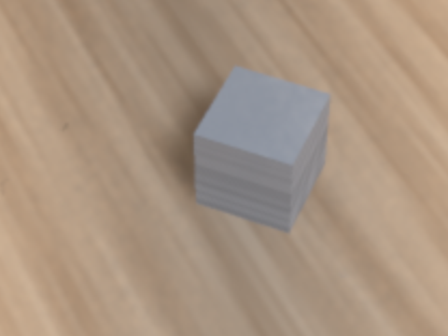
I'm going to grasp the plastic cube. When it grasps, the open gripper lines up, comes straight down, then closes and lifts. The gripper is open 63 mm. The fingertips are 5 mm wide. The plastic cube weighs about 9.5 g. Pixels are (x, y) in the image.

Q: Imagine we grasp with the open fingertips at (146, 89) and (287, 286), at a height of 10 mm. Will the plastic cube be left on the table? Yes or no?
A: Yes
